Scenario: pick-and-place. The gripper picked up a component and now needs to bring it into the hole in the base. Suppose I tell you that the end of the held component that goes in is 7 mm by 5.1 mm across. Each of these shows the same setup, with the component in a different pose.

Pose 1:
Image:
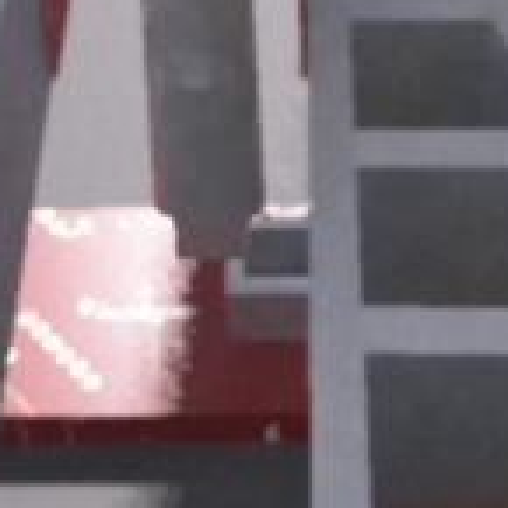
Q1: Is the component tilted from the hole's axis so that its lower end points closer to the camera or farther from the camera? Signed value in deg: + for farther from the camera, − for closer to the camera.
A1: 2
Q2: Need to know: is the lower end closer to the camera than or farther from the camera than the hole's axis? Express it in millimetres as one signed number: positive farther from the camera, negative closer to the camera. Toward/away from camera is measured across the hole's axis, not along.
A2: -2.9
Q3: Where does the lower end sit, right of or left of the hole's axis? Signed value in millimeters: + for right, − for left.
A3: -6.8
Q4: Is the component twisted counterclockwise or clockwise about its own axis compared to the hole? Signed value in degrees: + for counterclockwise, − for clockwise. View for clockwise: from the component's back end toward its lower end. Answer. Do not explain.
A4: 0
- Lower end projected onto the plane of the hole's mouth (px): [217, 282]

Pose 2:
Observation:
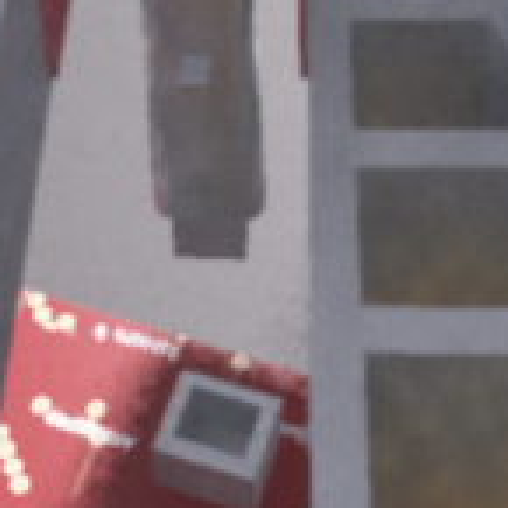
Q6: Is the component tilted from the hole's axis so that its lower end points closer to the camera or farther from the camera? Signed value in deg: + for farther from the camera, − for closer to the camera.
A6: -2
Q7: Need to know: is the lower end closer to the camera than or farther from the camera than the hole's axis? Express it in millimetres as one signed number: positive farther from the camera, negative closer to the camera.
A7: 3.5
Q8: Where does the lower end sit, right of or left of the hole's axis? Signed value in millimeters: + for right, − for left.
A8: -0.1
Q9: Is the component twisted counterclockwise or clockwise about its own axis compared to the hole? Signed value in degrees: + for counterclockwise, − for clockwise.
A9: 14
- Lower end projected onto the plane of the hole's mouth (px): [216, 390]

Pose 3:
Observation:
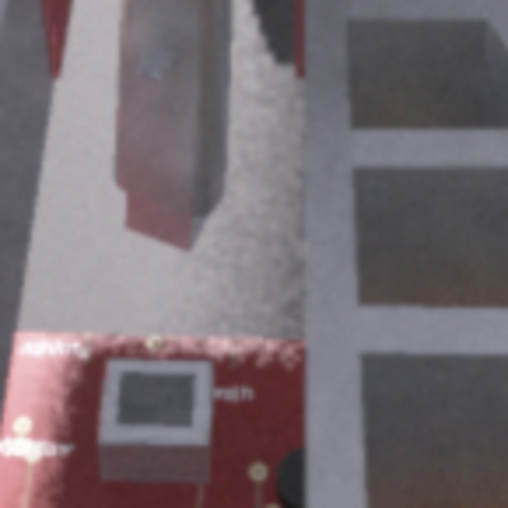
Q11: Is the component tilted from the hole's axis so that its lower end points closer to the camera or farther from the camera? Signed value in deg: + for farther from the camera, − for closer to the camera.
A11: 2
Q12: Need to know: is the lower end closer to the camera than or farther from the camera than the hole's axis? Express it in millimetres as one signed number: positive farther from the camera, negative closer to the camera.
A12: 4.5
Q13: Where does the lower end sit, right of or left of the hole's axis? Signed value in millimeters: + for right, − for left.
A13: 2.3
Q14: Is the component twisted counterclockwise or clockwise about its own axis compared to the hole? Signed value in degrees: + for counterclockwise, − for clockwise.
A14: -20
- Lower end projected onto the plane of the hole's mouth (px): [175, 358]

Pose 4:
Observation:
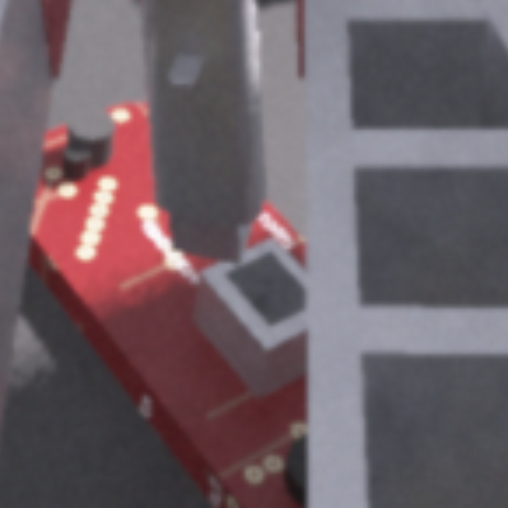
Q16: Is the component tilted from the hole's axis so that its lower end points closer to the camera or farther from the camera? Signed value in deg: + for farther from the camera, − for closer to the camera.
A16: 8
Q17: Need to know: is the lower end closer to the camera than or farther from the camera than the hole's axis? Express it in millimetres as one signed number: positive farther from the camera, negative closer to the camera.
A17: -2.5
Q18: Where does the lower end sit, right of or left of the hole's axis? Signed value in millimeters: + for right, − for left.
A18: -6.4
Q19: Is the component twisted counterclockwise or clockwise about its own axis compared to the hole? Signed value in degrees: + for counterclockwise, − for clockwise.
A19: 39
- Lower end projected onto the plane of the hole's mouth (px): [204, 296]

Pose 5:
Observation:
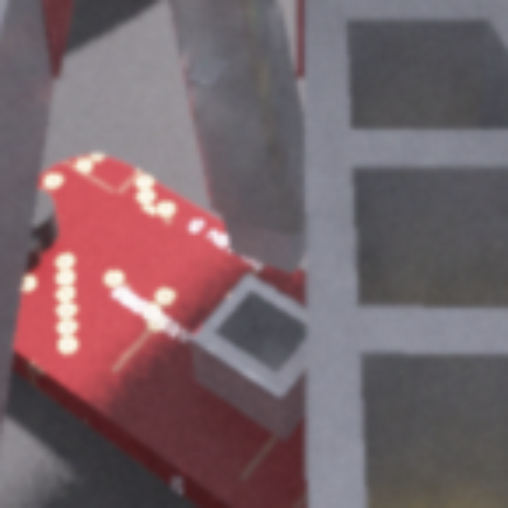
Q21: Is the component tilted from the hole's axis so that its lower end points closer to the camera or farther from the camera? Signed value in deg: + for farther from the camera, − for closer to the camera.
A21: -1
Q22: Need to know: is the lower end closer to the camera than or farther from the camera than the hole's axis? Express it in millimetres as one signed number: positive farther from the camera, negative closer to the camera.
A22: 1.7
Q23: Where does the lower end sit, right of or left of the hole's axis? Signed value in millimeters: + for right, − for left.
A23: 1.8
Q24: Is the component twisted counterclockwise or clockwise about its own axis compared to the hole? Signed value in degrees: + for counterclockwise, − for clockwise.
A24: 11
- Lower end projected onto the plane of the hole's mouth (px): [280, 314]

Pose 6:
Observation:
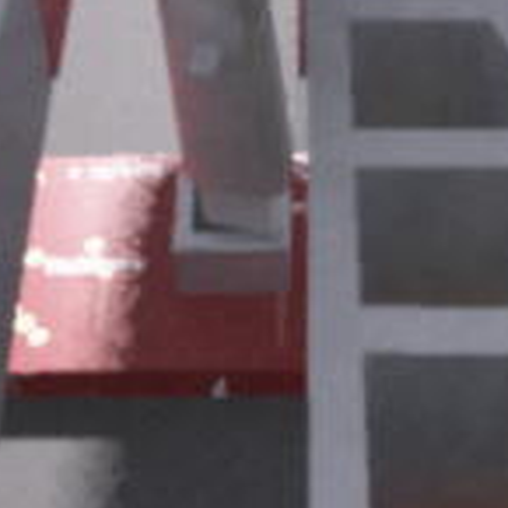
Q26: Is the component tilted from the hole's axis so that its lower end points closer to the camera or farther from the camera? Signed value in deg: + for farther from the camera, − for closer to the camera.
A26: 2
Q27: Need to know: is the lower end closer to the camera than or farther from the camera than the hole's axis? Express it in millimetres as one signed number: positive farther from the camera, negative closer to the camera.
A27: -0.8
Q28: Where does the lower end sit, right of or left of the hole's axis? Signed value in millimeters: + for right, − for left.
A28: 1.4
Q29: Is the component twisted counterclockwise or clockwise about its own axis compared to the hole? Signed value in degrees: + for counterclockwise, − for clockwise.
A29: -12
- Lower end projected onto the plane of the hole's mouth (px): [246, 212]
